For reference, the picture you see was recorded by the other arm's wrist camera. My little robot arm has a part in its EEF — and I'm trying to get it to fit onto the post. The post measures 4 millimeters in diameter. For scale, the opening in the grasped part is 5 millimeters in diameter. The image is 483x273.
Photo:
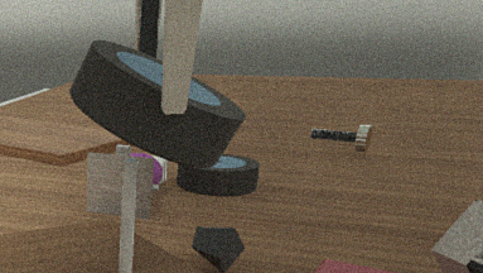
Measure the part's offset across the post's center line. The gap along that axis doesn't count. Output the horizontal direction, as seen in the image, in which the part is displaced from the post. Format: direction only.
right

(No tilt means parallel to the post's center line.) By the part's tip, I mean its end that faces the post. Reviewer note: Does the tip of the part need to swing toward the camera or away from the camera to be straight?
The tip needs to swing 5° toward the camera.

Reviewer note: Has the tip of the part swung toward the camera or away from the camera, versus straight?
The tip has swung 5° away from the camera.

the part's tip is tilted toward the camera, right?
no

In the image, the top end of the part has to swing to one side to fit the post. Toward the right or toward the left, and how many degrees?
Toward the left, 25°
